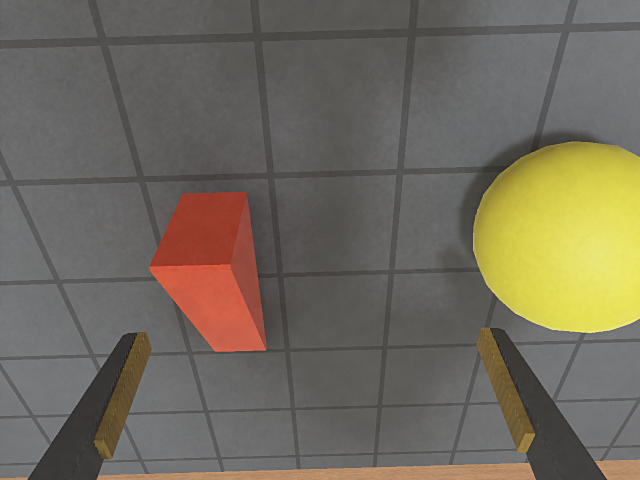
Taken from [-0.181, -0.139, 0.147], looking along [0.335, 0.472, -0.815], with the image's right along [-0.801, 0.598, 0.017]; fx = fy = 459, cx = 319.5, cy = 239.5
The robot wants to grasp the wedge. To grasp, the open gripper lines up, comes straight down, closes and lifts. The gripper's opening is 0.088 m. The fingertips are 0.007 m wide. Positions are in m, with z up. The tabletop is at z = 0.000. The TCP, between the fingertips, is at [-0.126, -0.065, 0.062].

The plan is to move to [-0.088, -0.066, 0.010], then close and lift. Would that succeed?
Yes.

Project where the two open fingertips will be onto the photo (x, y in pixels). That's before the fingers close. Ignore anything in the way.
[120, 279] and [347, 276]

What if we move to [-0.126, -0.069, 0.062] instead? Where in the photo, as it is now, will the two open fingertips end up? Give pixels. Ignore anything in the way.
[137, 332] and [470, 327]

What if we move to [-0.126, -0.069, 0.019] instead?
[176, 238] and [435, 235]

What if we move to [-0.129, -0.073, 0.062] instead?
[135, 317] and [477, 313]
